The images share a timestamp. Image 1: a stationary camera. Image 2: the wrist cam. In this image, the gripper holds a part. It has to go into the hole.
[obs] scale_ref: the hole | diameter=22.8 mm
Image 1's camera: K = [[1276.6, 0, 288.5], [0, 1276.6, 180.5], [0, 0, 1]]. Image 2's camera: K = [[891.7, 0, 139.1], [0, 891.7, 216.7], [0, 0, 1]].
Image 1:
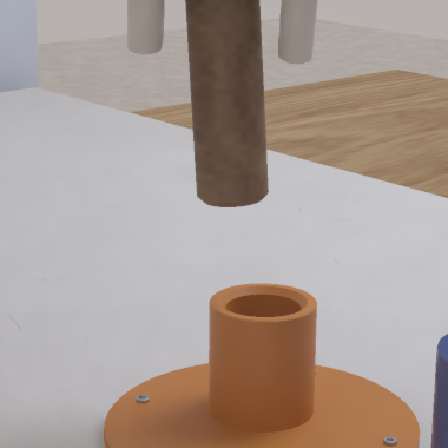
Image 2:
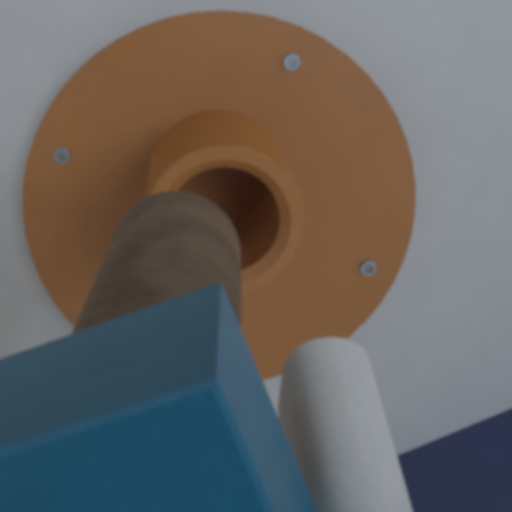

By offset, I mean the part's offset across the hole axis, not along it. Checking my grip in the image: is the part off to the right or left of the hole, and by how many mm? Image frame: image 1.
Left, 9.6 mm

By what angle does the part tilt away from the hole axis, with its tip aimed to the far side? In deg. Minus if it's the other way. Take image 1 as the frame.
-1

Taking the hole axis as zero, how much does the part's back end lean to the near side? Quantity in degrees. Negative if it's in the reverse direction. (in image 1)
-1

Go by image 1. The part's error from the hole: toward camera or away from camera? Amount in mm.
Away from camera, 5.7 mm.

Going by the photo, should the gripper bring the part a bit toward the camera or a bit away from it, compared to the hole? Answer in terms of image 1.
A bit toward the camera, 5.7 mm.

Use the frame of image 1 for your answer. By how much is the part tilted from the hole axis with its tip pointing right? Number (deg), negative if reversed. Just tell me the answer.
+4

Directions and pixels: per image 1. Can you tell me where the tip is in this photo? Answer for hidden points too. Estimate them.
(233, 199)

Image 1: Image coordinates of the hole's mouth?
(263, 301)

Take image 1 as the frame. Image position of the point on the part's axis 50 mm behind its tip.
(224, 32)

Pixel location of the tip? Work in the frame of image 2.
(176, 249)

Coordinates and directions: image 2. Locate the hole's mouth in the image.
(224, 224)

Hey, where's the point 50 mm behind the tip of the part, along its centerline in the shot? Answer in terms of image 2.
(147, 394)

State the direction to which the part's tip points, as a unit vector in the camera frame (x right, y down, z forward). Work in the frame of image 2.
[0.11, -0.30, 0.95]

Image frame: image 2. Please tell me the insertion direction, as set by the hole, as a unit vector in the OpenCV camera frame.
[0.04, -0.32, 0.95]

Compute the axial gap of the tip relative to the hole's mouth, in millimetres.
29.9 mm

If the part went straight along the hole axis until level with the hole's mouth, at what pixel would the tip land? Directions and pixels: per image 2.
(176, 196)

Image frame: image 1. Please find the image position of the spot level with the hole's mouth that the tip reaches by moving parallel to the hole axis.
(231, 294)

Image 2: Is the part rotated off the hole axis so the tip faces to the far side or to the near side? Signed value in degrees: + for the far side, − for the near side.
+1

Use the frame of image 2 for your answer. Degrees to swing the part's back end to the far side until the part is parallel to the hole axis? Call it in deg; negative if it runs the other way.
+1
